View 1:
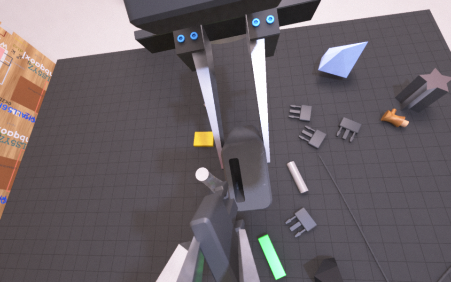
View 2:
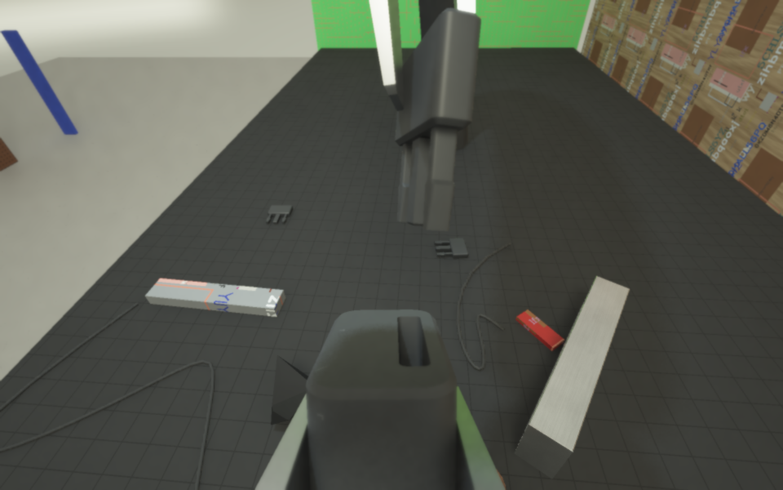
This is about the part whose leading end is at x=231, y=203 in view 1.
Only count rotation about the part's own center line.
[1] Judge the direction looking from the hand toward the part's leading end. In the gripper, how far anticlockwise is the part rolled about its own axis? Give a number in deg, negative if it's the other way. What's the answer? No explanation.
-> 22
